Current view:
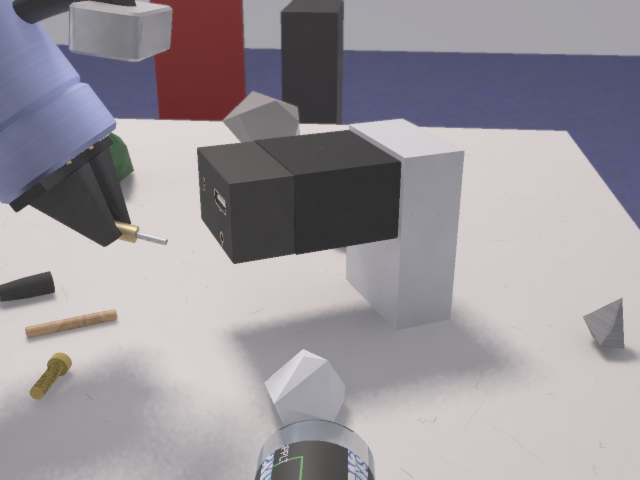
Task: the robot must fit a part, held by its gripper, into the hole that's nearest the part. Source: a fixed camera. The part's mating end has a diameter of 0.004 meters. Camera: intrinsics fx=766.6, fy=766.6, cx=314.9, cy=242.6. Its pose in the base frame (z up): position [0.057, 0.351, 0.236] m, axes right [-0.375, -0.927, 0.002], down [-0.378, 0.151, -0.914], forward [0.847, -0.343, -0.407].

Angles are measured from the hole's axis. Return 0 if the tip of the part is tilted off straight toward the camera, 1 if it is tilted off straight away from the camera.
0

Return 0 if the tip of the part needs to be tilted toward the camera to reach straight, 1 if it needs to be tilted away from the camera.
1

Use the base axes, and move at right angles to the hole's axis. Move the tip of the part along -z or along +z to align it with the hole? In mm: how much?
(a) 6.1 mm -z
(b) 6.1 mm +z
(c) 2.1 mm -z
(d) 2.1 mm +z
c

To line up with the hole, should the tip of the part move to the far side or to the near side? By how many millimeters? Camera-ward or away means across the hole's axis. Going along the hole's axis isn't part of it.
Hard to tell from this view: somewhere between 4.0 mm to the near side and 7.0 mm to the far side. I'd look again from closer, or from another side.

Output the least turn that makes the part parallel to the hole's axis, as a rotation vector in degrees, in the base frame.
[-13, 0, 27]

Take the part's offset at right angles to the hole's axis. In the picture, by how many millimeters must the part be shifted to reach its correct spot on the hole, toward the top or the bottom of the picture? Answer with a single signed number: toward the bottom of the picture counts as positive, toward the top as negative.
+2.0 mm

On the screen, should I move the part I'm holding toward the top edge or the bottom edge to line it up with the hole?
bottom

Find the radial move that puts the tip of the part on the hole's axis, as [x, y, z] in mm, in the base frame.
[-0.1, 0.0, -2.1]

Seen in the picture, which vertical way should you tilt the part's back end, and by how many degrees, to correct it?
Down, 23°

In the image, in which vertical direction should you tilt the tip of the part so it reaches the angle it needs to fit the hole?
Up

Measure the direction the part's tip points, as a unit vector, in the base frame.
[-0.45, -0.87, -0.22]

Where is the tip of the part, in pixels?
(167, 242)

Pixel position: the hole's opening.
(222, 237)

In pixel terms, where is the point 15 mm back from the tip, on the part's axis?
(141, 236)

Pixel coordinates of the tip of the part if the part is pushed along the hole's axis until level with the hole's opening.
(221, 234)
